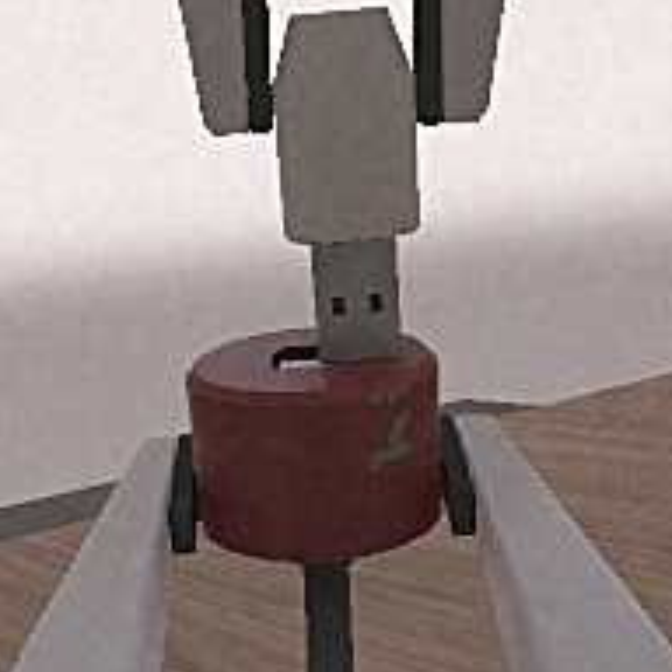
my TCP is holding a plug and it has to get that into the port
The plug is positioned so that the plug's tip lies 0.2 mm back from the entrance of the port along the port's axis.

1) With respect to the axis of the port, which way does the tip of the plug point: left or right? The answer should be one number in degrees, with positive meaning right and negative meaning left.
0
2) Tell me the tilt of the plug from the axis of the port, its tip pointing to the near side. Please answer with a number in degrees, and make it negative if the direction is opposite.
0
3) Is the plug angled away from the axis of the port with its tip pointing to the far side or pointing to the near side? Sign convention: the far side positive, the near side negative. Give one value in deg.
0
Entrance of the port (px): [311, 355]
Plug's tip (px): [358, 352]
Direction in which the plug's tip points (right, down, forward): [0.09, 0.93, 0.35]
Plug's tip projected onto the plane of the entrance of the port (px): [358, 353]
